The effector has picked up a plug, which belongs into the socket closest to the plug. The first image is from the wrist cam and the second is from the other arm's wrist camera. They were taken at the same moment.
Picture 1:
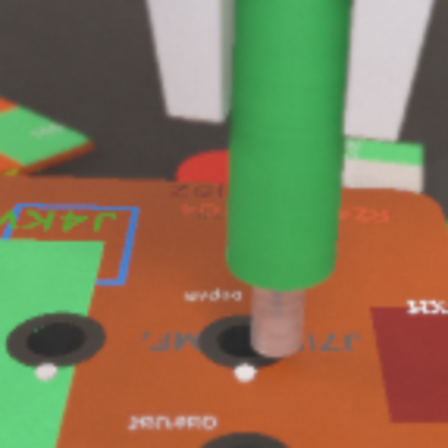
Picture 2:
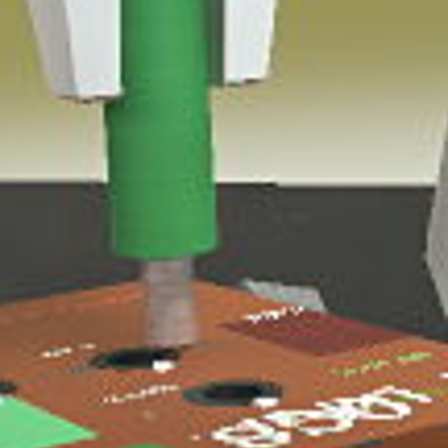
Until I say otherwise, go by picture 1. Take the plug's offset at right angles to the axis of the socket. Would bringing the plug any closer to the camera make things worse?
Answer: Yes
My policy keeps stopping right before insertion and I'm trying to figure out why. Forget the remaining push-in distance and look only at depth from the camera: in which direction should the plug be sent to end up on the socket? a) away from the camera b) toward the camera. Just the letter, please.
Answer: a
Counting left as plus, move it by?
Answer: 3 mm
